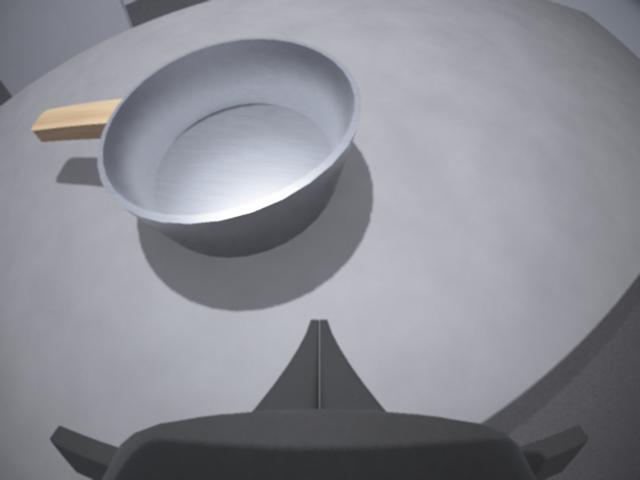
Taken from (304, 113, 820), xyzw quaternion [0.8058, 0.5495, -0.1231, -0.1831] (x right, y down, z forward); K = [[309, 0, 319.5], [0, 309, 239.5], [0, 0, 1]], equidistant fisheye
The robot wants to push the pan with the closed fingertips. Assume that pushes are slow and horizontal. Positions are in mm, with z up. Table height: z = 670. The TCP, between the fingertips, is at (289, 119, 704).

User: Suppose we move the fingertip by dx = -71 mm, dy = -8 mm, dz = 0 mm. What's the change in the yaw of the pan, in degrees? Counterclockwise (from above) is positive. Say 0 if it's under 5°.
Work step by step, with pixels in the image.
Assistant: The push goes from (319, 335) to (247, 193).
In the image, it goes mostly up.
The center of mass is at (223, 145). Projected to the push's height, it's at (218, 128).
The push's line passes through the center of mass.
Pushing up, through the center of mass, slides it with almost no turn.
Answer: 0

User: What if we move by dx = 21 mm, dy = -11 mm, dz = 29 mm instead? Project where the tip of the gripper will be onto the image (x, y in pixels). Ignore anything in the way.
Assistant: (309, 405)

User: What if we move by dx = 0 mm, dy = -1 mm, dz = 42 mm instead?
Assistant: (314, 313)
